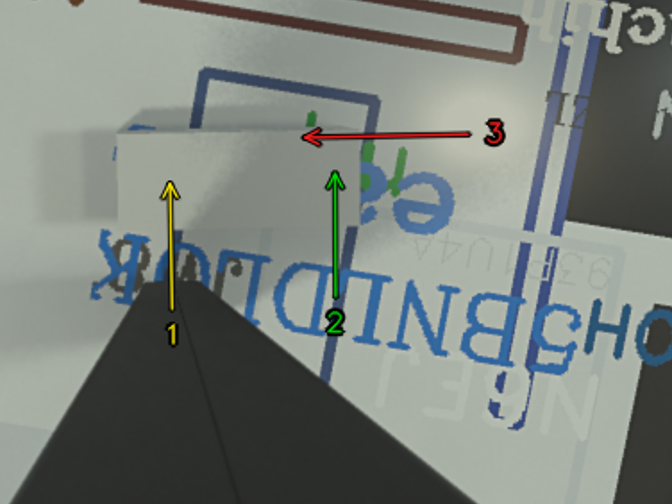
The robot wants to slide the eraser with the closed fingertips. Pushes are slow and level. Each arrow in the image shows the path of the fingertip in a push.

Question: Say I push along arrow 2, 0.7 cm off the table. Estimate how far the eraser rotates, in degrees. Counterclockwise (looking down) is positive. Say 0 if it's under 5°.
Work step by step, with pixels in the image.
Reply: The push goes from [335, 297] to [335, 173].
In the image, it goes mostly up.
The center of mass is at [234, 176].
The push's line passes right of the center of mass.
Pushing up, right of the center of mass, turns it counterclockwise.
Answer: 30
